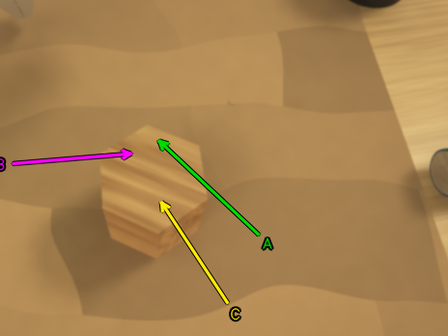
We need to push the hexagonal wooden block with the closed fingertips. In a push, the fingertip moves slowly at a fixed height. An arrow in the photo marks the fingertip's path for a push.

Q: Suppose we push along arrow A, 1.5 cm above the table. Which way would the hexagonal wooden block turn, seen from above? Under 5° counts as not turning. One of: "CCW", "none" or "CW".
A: CCW
